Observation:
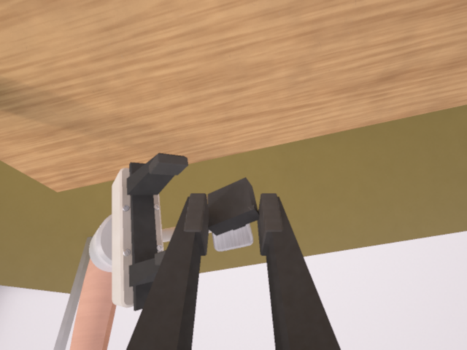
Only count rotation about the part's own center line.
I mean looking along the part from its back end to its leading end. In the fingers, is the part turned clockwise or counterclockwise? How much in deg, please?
Counterclockwise, 28°
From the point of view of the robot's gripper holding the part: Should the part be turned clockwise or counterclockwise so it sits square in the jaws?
Clockwise
